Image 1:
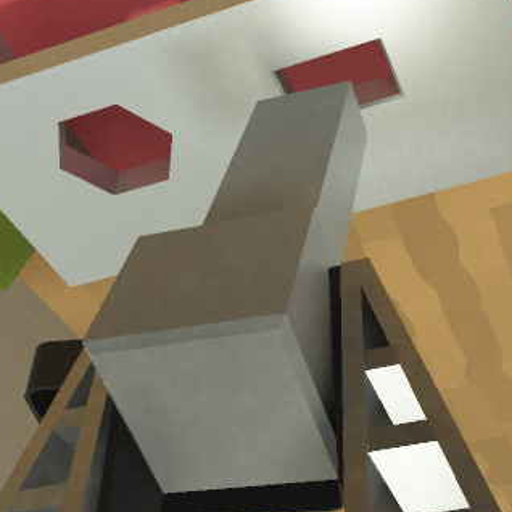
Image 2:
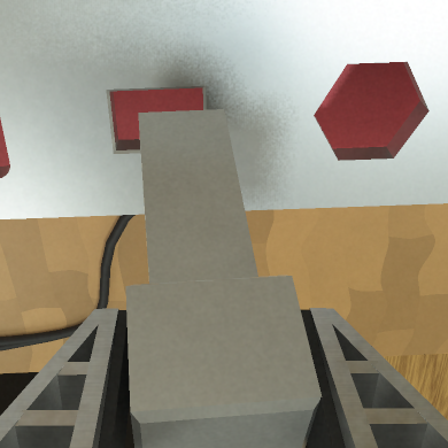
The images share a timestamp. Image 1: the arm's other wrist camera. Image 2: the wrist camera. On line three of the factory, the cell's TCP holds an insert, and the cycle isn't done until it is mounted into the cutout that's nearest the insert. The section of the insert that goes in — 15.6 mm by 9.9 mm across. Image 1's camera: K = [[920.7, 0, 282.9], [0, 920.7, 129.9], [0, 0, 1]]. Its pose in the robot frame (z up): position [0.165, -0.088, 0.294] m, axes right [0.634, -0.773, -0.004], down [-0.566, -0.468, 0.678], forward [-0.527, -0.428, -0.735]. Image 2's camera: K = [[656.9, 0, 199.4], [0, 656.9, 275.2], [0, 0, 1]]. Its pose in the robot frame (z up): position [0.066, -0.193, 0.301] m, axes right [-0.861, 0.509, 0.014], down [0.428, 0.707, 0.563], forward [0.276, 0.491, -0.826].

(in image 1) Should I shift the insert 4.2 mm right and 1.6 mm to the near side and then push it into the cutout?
No. Tilt the insert's rear end 9 deg right and 14 deg to the far side, pivoting on its tip. Twist it 2 deg counterclockwise, as seen from its rear end. Then make that move, and guide it straight in.
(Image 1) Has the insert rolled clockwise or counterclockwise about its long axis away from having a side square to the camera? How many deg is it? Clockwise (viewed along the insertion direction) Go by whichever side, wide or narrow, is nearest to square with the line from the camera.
Counterclockwise, 33 deg
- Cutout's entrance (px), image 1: [338, 84]
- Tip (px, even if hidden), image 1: [313, 115]
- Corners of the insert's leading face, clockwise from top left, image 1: [264, 101], [347, 83], [362, 129], [280, 146]
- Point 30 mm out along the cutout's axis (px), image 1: [346, 222]
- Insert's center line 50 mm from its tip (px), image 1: [247, 321]
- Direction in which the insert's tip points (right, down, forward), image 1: [0.18, -0.48, 0.86]
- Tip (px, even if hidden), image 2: [181, 130]
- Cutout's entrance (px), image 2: [158, 121]
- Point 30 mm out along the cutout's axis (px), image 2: [150, 191]
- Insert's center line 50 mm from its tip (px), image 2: [210, 355]
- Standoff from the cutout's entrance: 5.6 mm
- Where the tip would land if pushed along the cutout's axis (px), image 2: [181, 119]
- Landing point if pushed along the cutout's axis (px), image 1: [312, 92]
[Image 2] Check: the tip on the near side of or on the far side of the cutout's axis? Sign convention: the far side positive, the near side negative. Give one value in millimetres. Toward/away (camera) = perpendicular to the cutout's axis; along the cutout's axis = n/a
-0.7
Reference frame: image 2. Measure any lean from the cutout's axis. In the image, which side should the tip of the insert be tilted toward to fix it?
Right
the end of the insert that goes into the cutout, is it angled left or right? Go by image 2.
left
